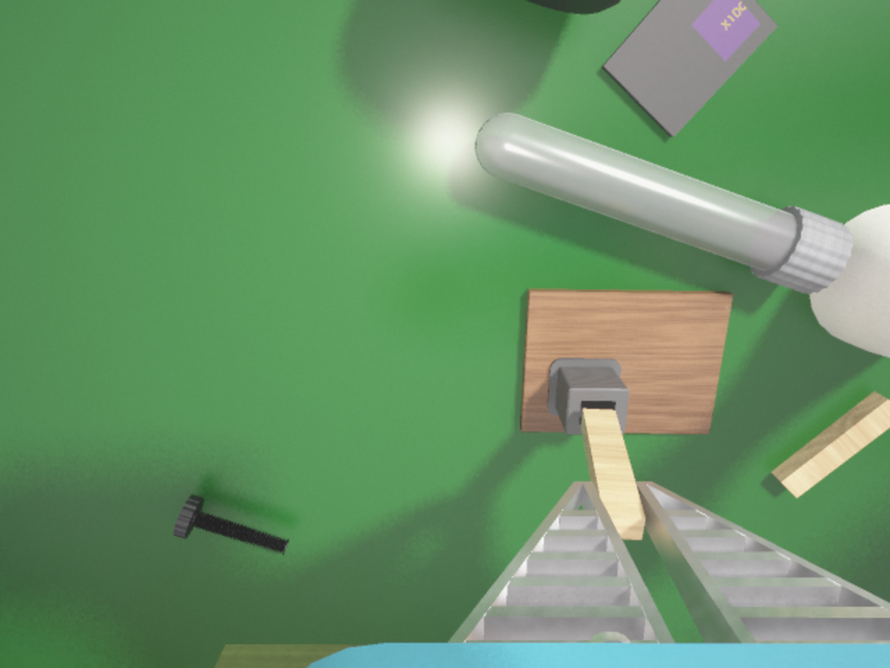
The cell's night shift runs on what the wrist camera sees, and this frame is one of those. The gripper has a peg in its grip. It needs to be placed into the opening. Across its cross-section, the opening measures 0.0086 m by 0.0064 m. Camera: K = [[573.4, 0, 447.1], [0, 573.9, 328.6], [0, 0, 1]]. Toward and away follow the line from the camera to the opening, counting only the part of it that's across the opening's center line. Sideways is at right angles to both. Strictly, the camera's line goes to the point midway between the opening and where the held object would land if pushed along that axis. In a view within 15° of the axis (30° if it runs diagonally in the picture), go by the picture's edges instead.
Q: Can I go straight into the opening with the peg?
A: Not yet. Swing the peg's back end 9 degrees right and 4 degrees towards the camera, pivoting on its tip. Shift the peg 0.6 mm right. Then guide it straight in.
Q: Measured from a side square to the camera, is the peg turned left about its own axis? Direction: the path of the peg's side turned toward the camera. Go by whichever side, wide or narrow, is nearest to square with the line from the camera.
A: No
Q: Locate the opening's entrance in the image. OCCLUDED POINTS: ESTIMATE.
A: [597, 412]
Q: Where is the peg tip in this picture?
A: [597, 418]
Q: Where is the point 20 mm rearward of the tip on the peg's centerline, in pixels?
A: [610, 473]
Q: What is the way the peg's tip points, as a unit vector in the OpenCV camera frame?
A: [0.10, -0.43, 0.89]
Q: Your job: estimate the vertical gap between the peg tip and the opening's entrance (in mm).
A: 2.9
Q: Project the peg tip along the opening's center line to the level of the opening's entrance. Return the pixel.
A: [594, 413]
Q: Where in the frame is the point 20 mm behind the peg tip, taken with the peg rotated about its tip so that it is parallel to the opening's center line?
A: [621, 462]
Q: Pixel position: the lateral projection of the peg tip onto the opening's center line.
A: [600, 418]
